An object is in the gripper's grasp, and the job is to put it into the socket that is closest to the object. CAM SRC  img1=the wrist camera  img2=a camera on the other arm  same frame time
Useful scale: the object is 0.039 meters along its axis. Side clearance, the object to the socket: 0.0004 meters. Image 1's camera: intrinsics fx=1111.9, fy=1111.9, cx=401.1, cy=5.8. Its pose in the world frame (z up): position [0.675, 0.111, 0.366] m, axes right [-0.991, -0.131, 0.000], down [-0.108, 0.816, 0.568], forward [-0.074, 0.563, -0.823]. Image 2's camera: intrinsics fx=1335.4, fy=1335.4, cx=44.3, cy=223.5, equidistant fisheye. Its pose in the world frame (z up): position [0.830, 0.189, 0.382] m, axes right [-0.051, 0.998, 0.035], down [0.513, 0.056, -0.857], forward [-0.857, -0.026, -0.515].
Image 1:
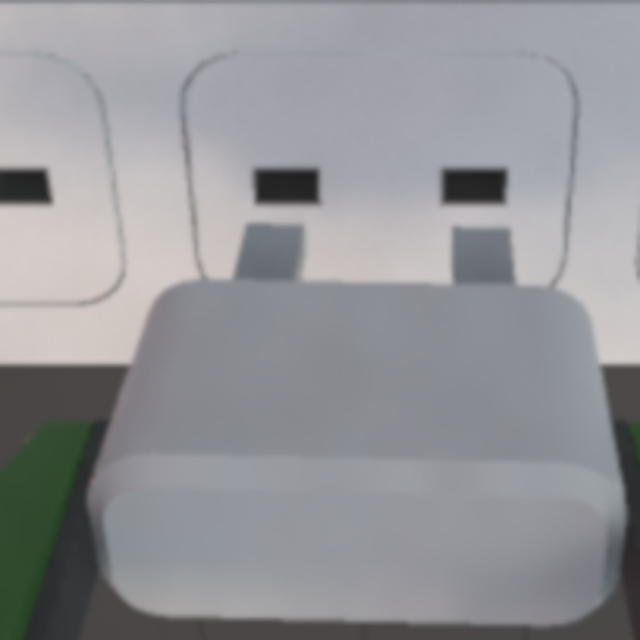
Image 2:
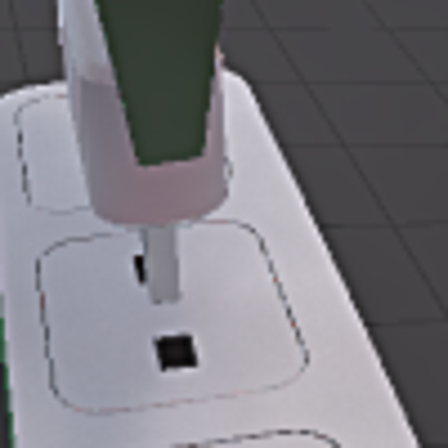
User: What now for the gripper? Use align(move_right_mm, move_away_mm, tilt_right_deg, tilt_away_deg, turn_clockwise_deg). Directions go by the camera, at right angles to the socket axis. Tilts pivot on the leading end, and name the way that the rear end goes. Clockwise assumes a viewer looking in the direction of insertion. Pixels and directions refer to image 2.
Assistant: align(1.2, 0.1, 0, 2, 0)
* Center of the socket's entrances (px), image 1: x=380, y=186
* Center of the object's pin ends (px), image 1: x=378, y=237
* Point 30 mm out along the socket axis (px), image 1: x=374, y=376
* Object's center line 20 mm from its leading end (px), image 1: x=368, y=373
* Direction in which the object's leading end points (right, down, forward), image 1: [0.03, -0.44, 0.90]
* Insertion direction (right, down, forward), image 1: [0.00, -0.44, 0.90]
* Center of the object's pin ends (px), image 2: x=151, y=247
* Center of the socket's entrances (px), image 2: x=164, y=308
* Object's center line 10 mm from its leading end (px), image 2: x=146, y=189
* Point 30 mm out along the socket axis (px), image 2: x=150, y=130
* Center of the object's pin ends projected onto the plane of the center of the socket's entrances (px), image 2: x=155, y=309
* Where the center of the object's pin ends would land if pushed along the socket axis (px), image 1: x=380, y=178
